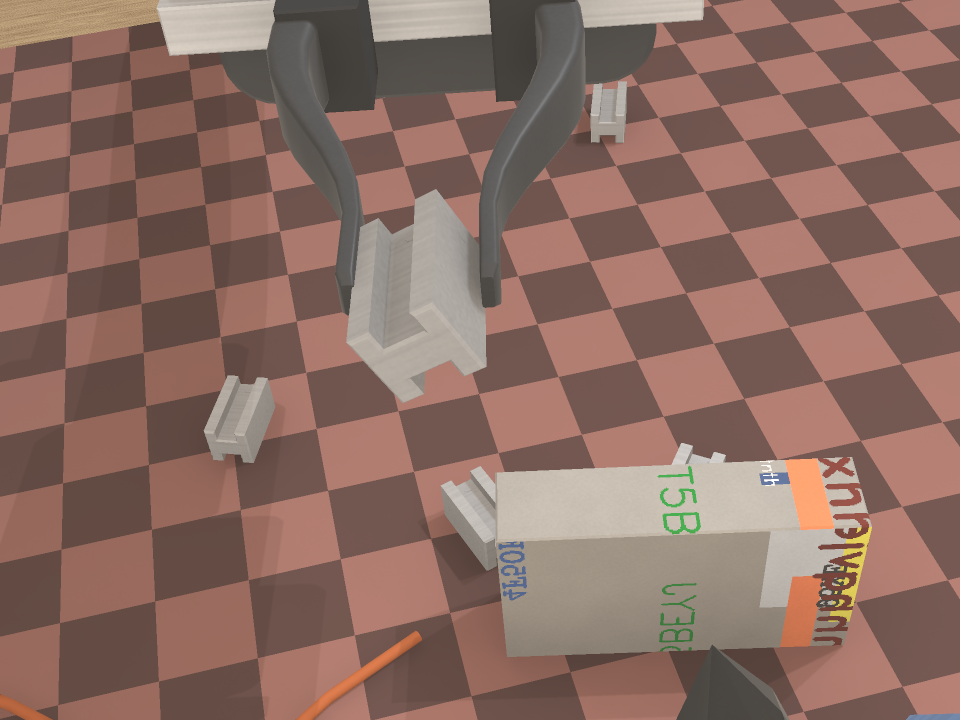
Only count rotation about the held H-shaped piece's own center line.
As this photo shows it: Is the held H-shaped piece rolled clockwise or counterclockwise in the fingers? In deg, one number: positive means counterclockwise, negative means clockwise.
27

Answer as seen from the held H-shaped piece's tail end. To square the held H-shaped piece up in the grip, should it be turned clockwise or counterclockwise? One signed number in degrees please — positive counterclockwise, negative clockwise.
27

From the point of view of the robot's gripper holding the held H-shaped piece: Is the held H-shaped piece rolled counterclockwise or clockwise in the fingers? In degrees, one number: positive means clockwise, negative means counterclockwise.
27
